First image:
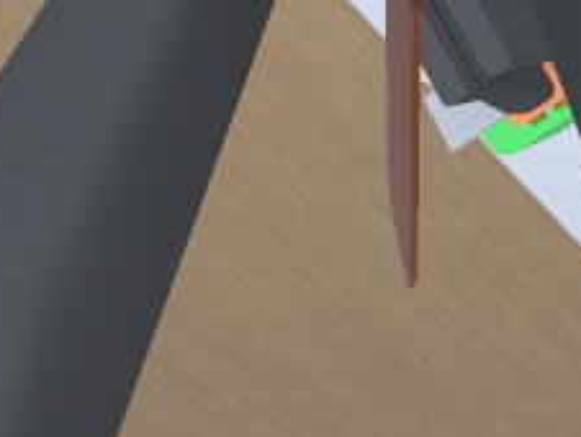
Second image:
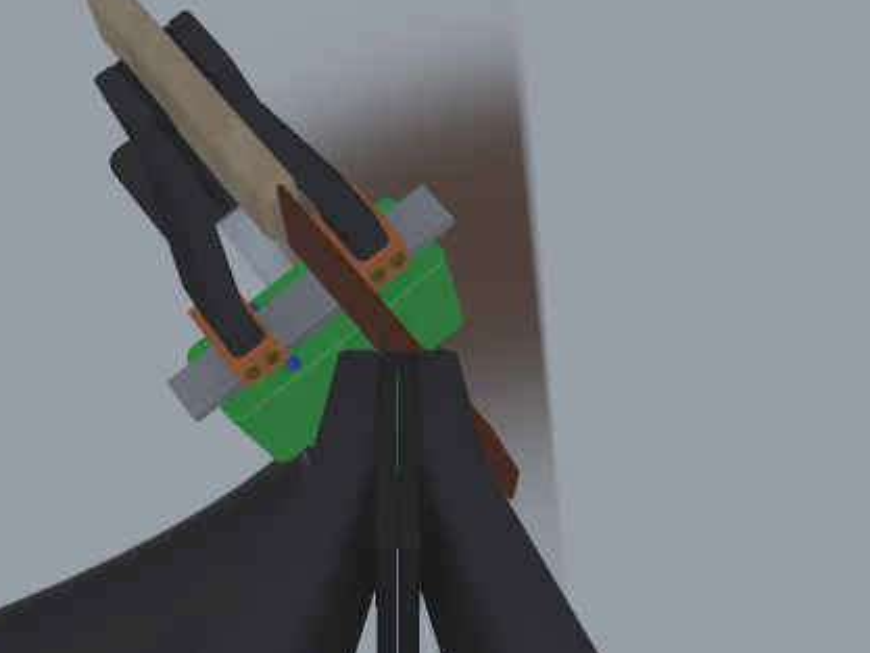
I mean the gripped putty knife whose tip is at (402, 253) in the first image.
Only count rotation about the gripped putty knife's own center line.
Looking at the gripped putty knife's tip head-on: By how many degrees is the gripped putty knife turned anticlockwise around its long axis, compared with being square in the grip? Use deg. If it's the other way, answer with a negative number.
-12
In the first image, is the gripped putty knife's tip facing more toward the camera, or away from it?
away
